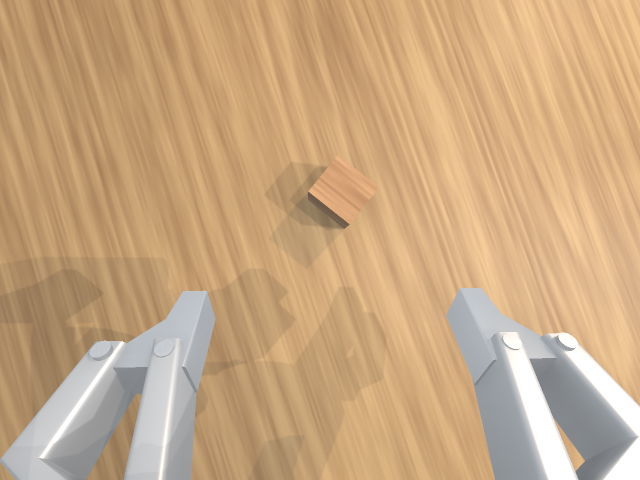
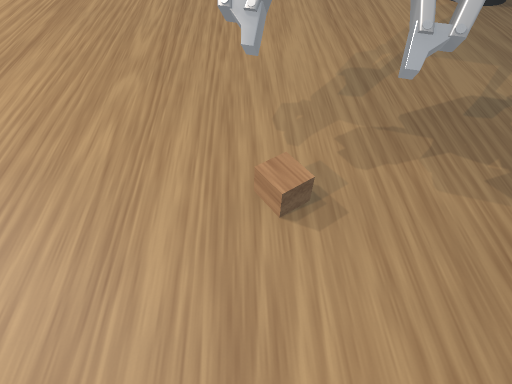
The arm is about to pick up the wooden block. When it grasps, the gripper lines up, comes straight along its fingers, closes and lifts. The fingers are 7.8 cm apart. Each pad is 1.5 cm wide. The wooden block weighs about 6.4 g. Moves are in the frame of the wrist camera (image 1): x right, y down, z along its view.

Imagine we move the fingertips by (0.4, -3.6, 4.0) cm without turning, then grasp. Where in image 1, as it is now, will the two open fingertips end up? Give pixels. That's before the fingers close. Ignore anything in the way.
(251, 205) and (424, 205)

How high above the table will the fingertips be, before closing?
2.3 cm

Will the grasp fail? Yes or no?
Yes
